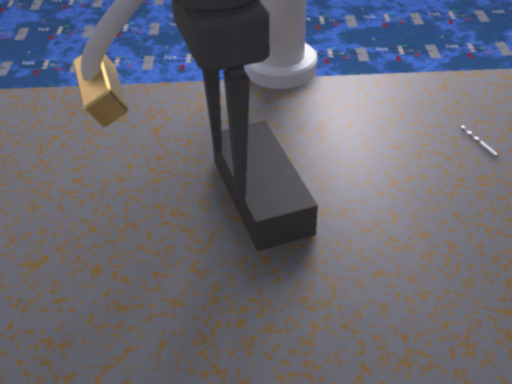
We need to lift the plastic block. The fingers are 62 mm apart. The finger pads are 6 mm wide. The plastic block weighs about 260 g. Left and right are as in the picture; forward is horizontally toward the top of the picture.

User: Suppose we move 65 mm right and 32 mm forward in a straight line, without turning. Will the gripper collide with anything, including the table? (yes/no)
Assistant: no
